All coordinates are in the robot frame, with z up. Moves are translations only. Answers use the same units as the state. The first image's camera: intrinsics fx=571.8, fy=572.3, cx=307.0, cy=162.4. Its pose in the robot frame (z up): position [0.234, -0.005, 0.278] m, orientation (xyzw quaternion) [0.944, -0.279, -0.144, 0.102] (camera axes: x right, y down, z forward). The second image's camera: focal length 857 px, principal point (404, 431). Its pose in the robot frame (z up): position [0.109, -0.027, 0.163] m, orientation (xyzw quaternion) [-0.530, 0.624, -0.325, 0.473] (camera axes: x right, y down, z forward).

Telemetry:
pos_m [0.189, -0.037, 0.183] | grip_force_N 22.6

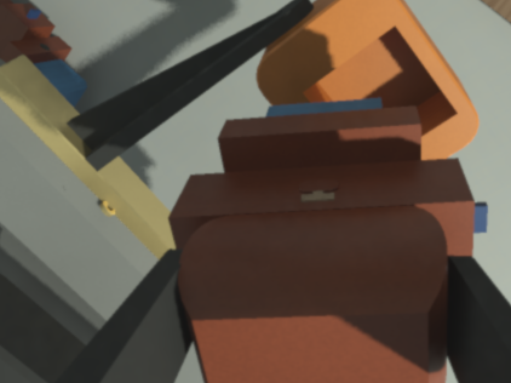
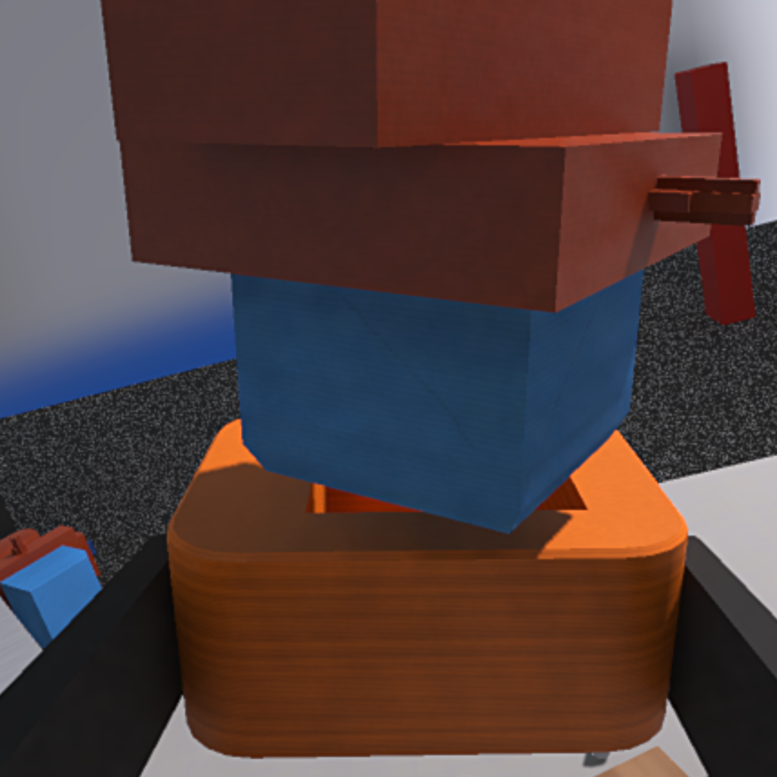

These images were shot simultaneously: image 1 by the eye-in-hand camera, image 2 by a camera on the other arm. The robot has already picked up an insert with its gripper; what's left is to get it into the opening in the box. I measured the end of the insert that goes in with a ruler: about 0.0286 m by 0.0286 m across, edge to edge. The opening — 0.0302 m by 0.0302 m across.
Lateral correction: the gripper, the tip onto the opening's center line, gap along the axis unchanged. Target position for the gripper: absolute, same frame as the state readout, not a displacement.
[0.206, -0.037, 0.183]
